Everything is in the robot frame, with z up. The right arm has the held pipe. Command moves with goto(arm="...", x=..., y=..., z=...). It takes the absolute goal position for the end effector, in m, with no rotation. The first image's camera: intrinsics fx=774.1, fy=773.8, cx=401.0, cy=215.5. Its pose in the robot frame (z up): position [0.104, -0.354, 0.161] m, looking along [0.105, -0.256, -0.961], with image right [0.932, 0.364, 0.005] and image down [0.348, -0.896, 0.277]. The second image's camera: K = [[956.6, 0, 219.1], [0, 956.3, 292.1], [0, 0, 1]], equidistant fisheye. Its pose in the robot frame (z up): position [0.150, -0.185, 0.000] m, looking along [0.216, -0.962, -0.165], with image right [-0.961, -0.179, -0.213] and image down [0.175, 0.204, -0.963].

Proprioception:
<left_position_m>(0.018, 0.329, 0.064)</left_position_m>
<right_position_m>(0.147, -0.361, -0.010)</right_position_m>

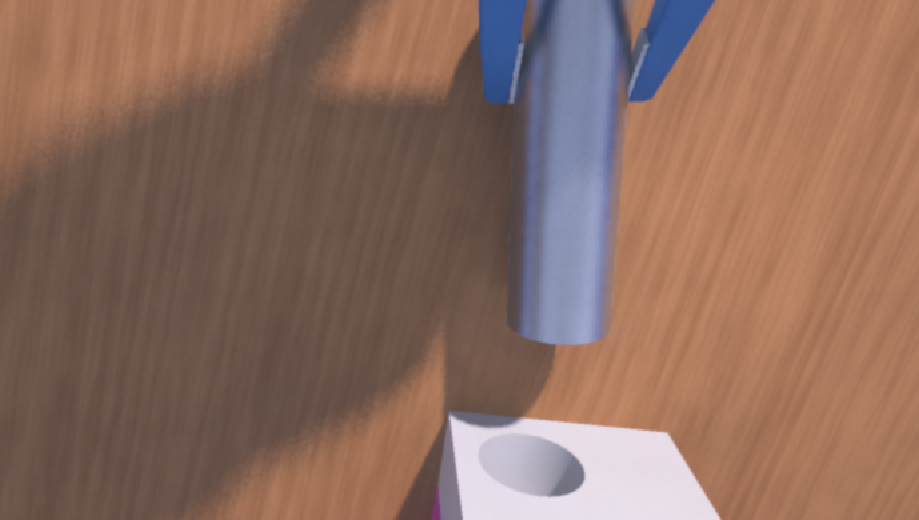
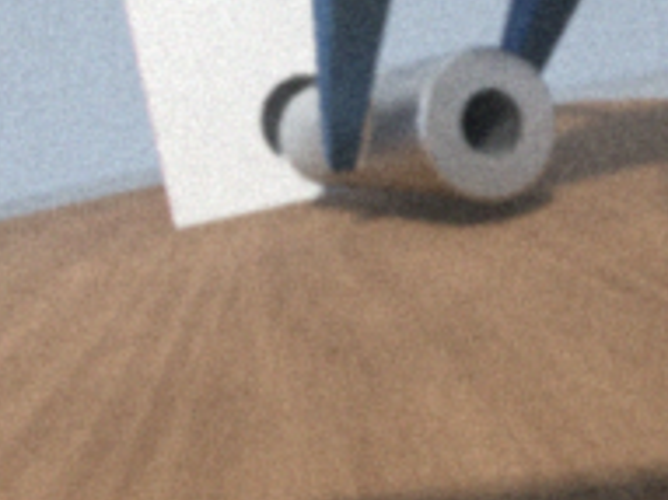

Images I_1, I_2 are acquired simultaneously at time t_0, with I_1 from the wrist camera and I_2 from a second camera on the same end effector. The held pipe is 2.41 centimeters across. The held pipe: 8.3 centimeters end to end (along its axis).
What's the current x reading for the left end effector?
0.018 m
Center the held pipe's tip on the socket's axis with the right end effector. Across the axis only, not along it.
goto(arm="right", x=0.146, y=-0.361, z=-0.006)
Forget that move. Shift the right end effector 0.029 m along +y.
goto(arm="right", x=0.147, y=-0.332, z=-0.010)
